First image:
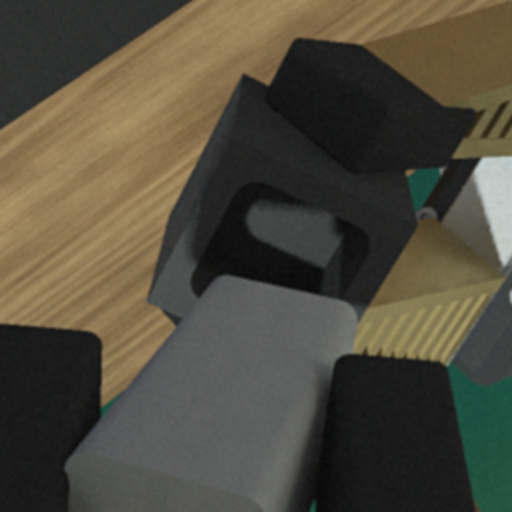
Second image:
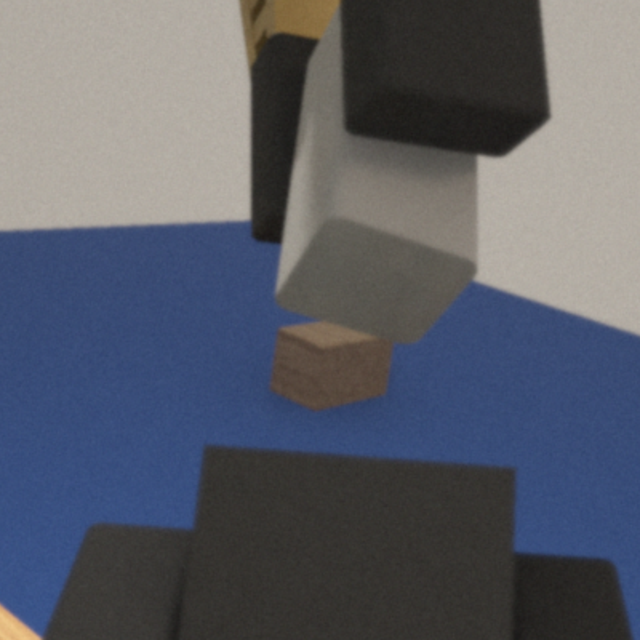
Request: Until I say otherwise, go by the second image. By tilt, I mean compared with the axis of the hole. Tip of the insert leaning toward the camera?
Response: Yes
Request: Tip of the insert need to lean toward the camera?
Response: No
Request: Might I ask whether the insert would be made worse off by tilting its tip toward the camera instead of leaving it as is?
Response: Yes
